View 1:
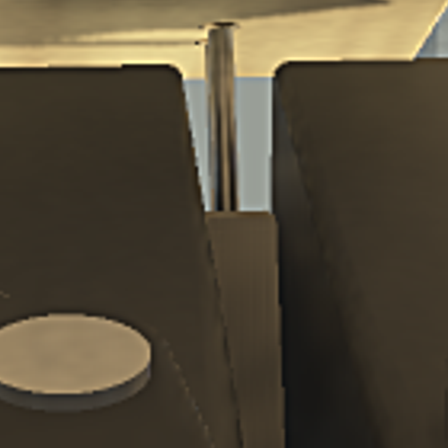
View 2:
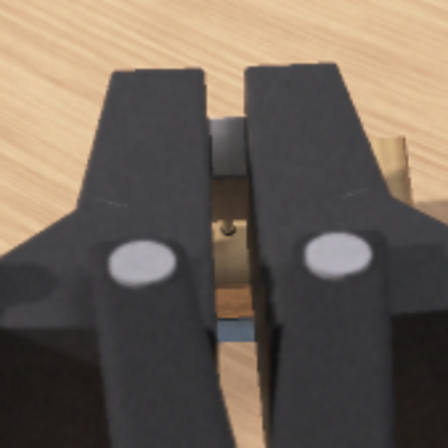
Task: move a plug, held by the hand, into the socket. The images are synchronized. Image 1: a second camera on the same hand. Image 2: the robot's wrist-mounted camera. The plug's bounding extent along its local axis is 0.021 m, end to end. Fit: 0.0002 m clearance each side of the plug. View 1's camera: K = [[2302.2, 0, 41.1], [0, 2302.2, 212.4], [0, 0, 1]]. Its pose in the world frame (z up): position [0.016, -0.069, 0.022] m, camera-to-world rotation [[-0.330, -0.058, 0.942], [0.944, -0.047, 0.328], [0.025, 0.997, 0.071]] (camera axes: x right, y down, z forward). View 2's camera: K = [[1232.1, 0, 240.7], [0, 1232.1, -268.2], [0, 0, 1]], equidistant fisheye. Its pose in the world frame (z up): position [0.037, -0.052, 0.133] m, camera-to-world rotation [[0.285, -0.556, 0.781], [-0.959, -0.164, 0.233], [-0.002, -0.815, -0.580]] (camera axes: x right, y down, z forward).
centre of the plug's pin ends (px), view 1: (218, 38)
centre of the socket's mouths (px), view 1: (217, 34)
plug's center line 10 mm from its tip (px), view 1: (226, 278)
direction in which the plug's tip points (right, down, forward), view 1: [-0.02, -0.98, 0.17]
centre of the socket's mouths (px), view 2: (227, 217)
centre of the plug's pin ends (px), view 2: (227, 217)
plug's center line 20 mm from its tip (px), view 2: (228, 149)
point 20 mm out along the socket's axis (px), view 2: (227, 149)
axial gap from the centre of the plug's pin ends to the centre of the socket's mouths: 0 mm
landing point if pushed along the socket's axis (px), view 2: (227, 217)
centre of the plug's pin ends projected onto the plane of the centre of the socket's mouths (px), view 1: (218, 34)
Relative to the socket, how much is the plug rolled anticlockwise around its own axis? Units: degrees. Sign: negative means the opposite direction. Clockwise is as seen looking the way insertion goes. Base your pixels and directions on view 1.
0
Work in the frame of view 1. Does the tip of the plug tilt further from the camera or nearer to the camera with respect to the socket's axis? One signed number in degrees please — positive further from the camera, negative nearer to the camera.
0
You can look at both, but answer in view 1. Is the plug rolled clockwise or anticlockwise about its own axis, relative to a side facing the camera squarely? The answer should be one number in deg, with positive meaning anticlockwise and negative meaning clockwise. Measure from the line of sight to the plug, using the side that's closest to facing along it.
-4
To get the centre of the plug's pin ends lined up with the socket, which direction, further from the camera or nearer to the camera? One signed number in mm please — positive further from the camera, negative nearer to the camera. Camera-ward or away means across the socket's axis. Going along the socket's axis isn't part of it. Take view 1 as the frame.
0
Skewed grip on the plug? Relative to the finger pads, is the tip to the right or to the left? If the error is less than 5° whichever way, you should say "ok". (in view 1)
ok
